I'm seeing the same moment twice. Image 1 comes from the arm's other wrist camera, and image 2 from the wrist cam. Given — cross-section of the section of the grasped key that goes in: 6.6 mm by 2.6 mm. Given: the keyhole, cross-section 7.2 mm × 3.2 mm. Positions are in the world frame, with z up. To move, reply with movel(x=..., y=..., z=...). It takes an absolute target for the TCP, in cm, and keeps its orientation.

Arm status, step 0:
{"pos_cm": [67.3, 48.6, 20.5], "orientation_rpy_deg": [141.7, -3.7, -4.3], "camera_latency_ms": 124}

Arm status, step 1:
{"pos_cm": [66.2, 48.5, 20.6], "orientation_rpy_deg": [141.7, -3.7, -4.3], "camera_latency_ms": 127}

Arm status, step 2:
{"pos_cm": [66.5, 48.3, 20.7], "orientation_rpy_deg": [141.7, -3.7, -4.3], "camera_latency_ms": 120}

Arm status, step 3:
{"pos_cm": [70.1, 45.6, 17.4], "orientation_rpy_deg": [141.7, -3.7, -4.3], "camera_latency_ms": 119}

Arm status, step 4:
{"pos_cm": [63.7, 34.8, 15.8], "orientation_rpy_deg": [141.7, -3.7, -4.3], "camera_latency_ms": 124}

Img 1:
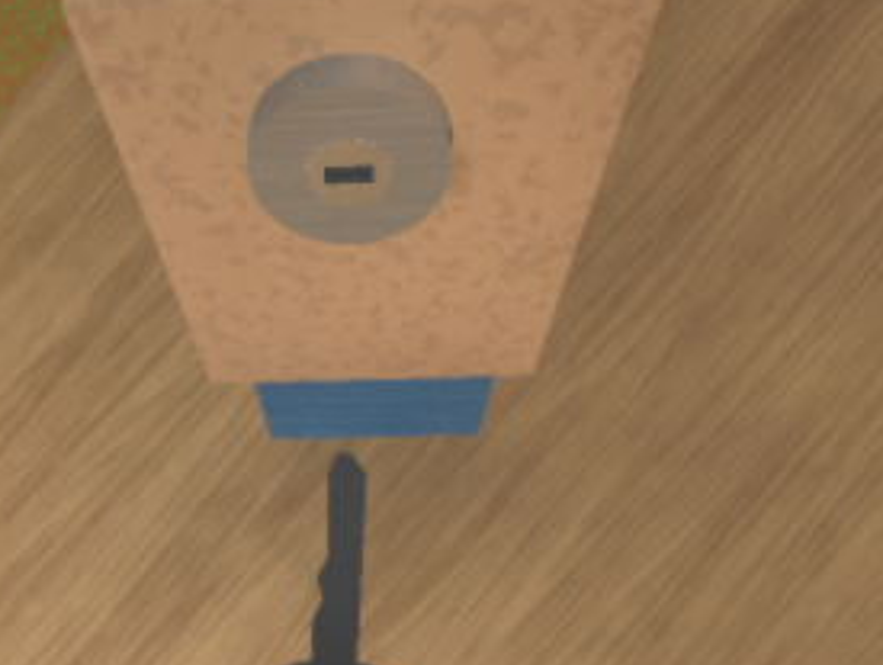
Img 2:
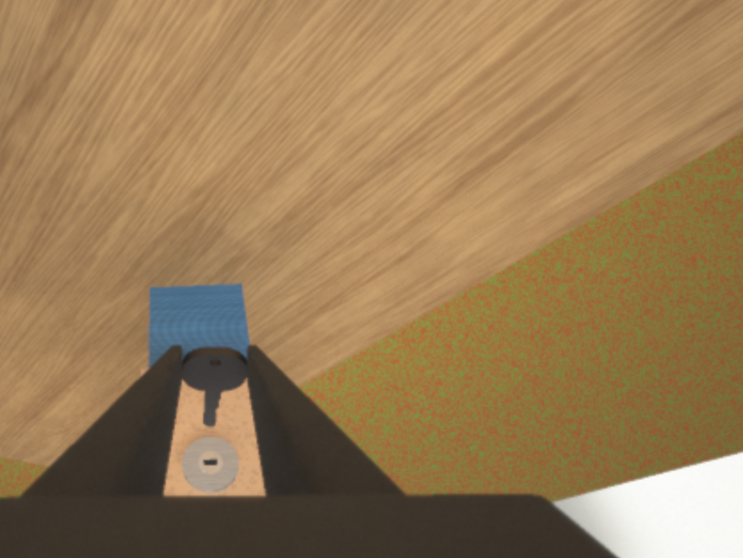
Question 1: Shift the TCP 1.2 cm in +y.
movel(x=63.7, y=36.0, z=15.8)
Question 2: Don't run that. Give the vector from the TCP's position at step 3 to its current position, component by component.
[-6.4, -10.8, -1.6]
